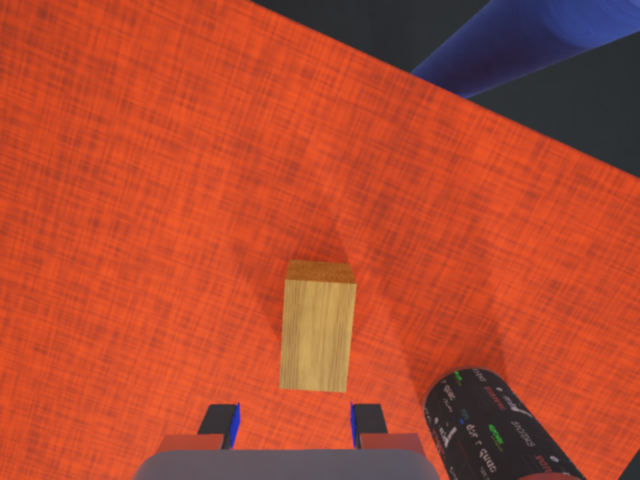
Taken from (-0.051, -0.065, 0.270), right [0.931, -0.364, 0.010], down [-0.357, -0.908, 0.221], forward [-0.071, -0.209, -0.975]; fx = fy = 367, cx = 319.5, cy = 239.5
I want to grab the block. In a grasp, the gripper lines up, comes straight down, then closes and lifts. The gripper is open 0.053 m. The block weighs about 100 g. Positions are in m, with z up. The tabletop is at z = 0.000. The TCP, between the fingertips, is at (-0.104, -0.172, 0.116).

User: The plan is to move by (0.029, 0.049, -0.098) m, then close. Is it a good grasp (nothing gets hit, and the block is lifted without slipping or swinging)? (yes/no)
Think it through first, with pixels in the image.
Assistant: Open fingertips: (277, 248) and (352, 248)
Their height above the table: 0.018 m
Way in: clear.
Between the pads: nothing. They close 0.008 m to the side of it.
Answer: no

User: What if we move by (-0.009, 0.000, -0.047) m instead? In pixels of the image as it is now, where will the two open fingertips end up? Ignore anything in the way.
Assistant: (241, 363) and (328, 363)

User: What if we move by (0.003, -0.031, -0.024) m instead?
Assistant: (276, 425) and (370, 424)

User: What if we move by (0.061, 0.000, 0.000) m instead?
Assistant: (359, 369) and (471, 369)

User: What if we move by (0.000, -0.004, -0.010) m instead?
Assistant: (247, 404) and (351, 404)
